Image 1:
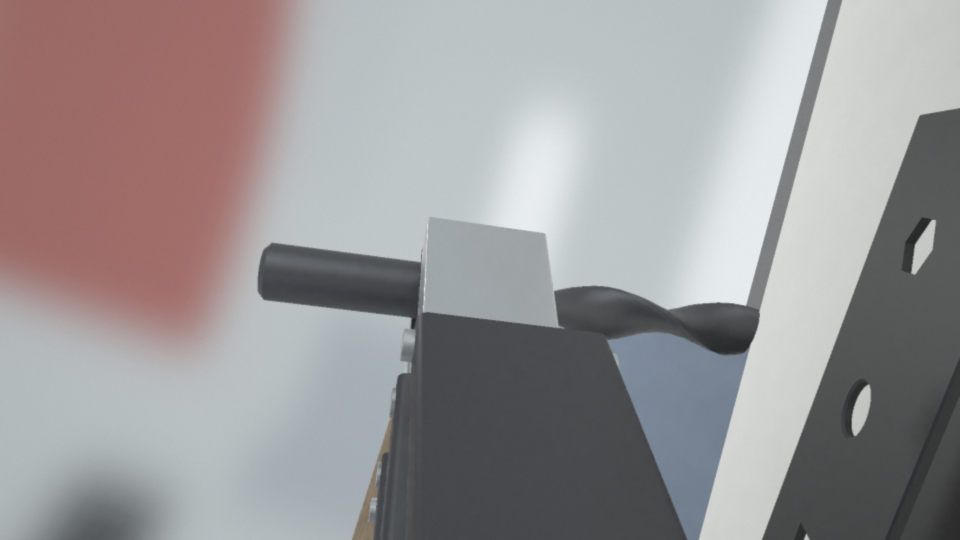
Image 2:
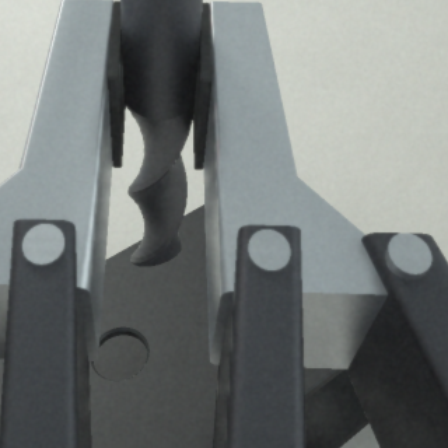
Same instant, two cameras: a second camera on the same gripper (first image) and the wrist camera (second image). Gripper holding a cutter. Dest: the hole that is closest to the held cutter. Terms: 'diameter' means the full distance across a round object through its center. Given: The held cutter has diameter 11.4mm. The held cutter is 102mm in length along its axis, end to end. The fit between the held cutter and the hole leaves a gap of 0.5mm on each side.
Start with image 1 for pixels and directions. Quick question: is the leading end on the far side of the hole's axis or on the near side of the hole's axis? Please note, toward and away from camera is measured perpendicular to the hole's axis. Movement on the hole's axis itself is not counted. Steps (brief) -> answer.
Image 1: leading end at [748, 331], hole at [855, 408]
Image 2: leading end at [156, 253], hole at [119, 353]
Let g be the gap along the axis, d the offset away from image 1's camera, and s the offset downward in image 1
s ≈ -9.4 mm
In image 1 it looks 22.7 mm out along the axis: 0.93 g + 0.36 d + 0.01 s = 22.7
In image 2 it looks 11.1 mm across the axis (right is positive): -0.55 d - 0.84 s = 11.1
Solving: g = 26.8 mm, d = -5.8 mm
=> Near side
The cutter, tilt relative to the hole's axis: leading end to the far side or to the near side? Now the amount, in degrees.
Far side, 18°
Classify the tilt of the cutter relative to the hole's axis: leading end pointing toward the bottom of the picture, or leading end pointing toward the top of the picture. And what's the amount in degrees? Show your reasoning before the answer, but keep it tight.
Leading end at [748, 331]
50 mm back along its center line: [522, 303]
If it were straight, that would be at [525, 267]
The difference has a component of 35.7 px toward the bottom of the picture
At about 4.63 px/mm, that's 35.7 / 4.63 = 7.7 mm
Its rear end leans asin(7.7 / 50) = 9° that way, so its leading end points toward the top of the picture
=> Up, 9°
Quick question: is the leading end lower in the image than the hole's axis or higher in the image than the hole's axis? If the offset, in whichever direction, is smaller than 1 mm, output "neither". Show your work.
Leading end at [748, 331], hole at [855, 408]
Gap along the axis ≈ 26.7 mm
Pushed straight in, it lands at [878, 369]
Its miss has a component of 44.2 px toward the top of the picture
Scale that way ≈ 4.71 px/mm
Offset = 44.2 / 4.71 = 9.4 mm
=> Higher
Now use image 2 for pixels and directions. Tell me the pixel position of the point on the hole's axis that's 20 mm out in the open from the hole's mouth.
[108, 288]
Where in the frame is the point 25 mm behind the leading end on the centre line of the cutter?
[157, 193]
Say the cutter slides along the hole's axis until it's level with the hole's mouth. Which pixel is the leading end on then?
[168, 340]
